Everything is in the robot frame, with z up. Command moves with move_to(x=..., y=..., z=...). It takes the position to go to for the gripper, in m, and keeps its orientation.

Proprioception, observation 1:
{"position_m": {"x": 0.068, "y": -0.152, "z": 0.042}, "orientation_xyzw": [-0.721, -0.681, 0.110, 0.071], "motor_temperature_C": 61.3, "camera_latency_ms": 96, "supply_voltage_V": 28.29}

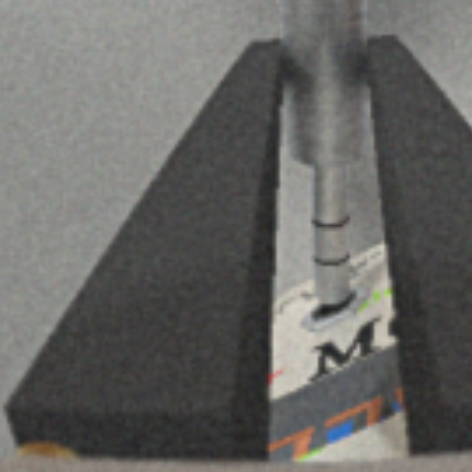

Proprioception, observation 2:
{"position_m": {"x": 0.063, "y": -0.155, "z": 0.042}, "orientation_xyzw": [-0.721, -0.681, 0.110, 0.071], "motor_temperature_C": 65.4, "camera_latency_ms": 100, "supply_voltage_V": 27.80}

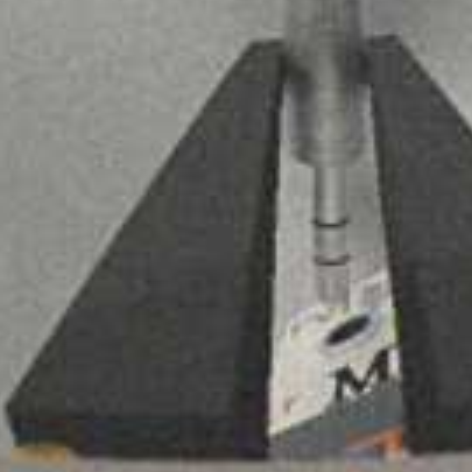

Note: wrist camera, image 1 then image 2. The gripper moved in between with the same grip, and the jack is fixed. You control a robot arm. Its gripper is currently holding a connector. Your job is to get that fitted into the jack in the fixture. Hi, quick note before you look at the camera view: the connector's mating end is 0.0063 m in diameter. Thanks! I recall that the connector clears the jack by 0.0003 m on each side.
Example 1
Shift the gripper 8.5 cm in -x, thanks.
move_to(x=-0.022, y=-0.155, z=0.042)
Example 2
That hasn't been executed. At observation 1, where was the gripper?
{"x": 0.068, "y": -0.152, "z": 0.042}
